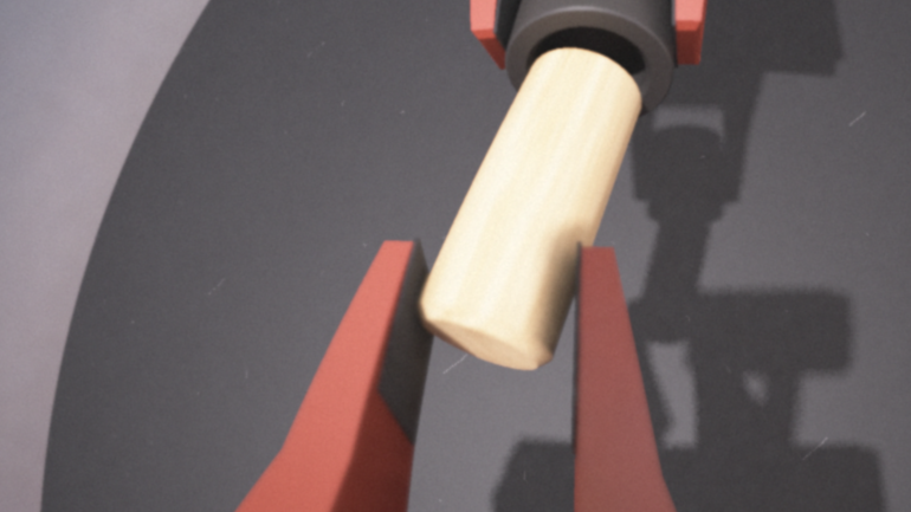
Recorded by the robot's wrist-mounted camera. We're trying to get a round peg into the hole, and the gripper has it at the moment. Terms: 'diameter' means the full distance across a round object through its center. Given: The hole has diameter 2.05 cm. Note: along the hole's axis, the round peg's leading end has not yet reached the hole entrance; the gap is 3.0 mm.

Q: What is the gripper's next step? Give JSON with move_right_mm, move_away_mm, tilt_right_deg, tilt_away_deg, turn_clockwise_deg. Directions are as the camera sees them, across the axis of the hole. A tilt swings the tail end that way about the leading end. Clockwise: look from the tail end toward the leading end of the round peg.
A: {"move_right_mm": -0.2, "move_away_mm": 0.0, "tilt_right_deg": 11, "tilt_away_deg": -2, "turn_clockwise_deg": 0}

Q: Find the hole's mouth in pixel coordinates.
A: (588, 73)

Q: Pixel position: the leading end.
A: (587, 85)

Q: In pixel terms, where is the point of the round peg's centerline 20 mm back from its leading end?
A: (548, 175)

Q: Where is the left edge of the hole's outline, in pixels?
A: (531, 66)

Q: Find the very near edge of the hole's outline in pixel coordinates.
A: (594, 31)

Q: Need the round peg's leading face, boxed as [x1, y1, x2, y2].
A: [542, 50, 633, 117]

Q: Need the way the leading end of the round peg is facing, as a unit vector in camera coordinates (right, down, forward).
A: [0.29, -0.88, 0.38]

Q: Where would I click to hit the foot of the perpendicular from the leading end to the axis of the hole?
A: (586, 85)

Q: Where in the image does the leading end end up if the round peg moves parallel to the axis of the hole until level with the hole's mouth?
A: (589, 74)
